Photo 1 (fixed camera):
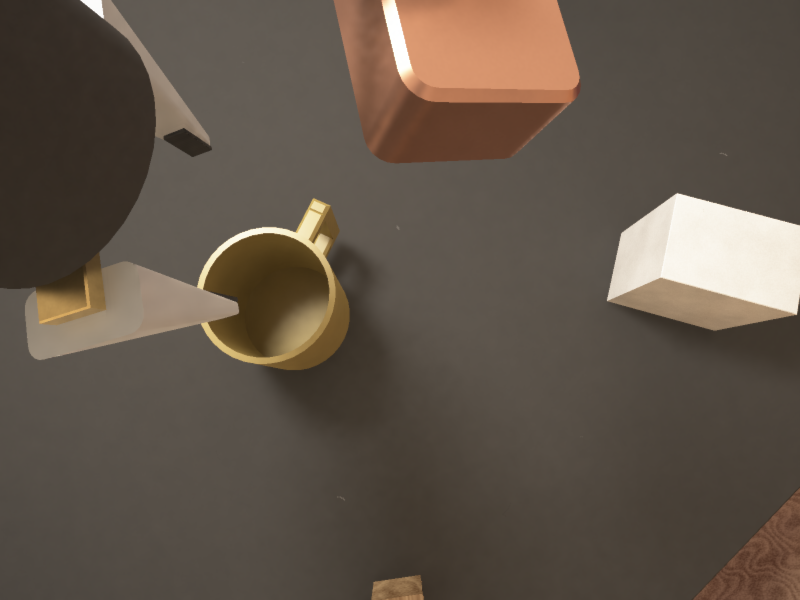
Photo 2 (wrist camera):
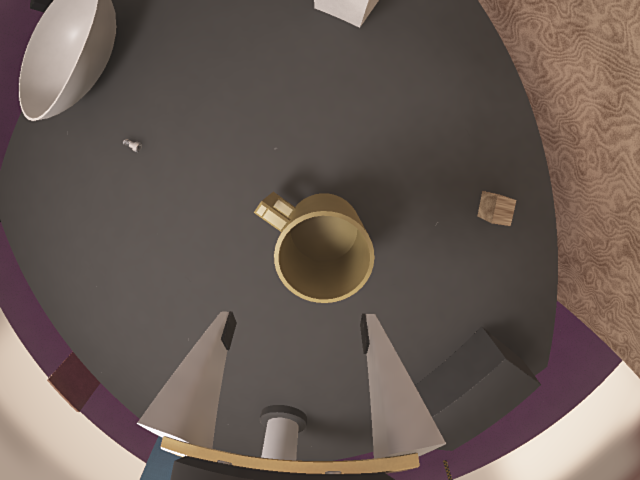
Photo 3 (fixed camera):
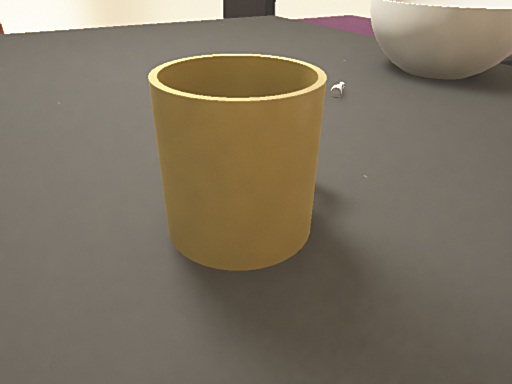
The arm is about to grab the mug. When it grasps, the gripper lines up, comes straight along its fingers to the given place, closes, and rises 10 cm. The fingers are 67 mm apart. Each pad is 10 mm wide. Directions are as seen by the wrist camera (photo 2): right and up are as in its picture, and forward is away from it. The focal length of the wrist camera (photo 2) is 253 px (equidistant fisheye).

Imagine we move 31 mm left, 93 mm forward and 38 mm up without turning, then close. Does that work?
Yes.

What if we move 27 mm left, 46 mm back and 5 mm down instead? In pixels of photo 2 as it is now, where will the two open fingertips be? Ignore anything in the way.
[146, 351] and [304, 371]

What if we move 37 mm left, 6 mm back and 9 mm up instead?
[170, 298] and [288, 306]

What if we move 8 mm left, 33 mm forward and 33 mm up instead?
[237, 252] and [340, 252]

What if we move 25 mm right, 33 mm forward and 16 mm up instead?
[288, 279] and [391, 278]
